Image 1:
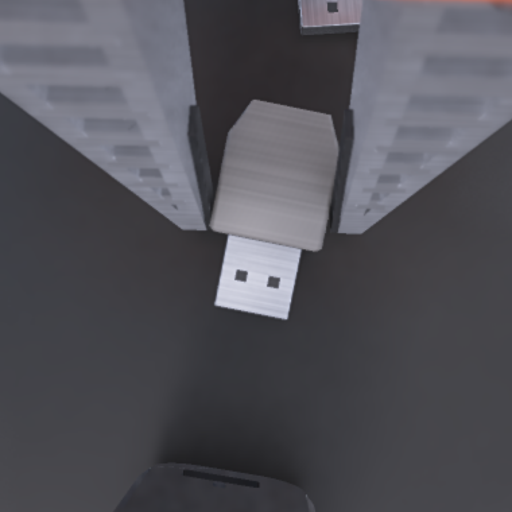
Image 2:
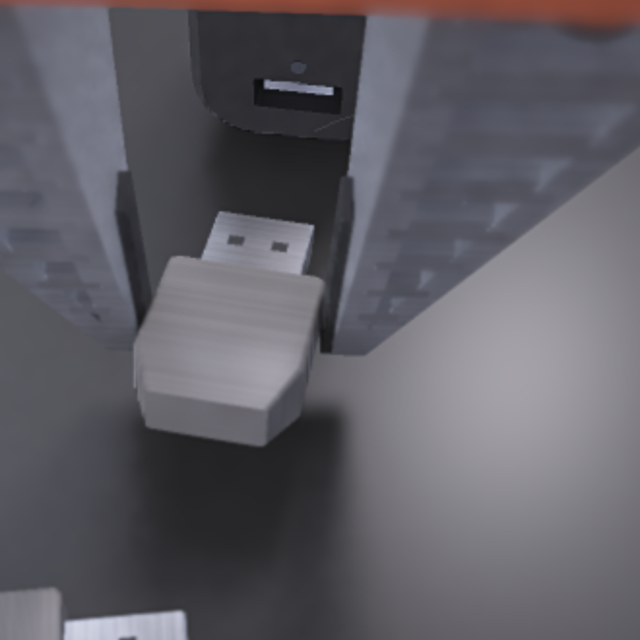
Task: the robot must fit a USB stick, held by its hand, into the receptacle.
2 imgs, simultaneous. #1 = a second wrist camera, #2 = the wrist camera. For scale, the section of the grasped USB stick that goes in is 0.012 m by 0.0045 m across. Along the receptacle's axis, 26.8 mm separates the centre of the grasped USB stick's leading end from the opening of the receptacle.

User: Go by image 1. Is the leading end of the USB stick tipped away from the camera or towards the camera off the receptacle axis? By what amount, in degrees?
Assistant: 10° away
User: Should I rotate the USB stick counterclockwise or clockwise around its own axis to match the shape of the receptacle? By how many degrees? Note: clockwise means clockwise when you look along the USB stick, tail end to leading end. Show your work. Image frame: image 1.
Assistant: Across its leading end, its midline runs from (215, 303) to (287, 318)
Matched to the receptacle, that would run from (215, 304) to (287, 318)
So it's rolled about 1° clockwise
Final answer: 1° counterclockwise
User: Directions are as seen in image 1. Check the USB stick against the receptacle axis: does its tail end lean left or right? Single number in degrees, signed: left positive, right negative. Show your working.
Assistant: Leading end at (251, 311)
30 mm back along its center line: (287, 130)
If it were straight, that would be at (283, 133)
The difference has a component of 3.2 px right
At about 6.08 px/mm, that's 3.2 / 6.08 = 0.5 mm
Its tail end leans asin(0.5 / 30) = 1° that way, so its leading end points left
Final answer: -1
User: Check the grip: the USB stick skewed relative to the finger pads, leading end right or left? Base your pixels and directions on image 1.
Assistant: left
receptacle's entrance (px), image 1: (220, 478)
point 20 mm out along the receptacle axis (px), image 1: (243, 352)
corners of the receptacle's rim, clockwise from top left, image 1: (184, 469), (259, 481), (259, 488), (181, 475)
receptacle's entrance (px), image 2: (297, 96)
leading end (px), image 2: (265, 231)
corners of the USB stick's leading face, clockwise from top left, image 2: (218, 209), (314, 224), (312, 253), (217, 239)
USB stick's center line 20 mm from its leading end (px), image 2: (232, 334)
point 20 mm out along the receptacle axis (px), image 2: (274, 194)
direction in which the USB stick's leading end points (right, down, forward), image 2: [0.17, -0.62, 0.77]
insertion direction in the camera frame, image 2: [0.15, -0.74, 0.65]
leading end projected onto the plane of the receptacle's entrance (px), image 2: (297, 96)
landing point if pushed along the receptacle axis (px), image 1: (220, 478)
